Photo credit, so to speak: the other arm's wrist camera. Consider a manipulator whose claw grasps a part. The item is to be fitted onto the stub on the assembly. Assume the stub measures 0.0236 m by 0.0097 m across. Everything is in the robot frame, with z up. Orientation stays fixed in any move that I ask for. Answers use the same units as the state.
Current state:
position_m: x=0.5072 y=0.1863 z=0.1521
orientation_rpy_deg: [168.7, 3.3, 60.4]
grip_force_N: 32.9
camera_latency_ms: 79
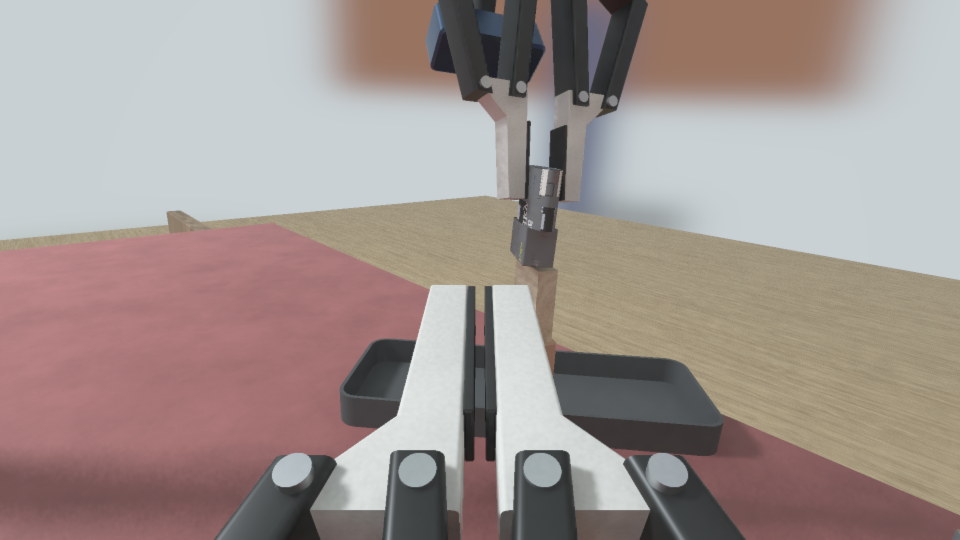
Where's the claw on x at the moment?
0.5072
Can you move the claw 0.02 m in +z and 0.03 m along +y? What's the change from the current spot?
x=0.0000 y=0.0300 z=0.0200
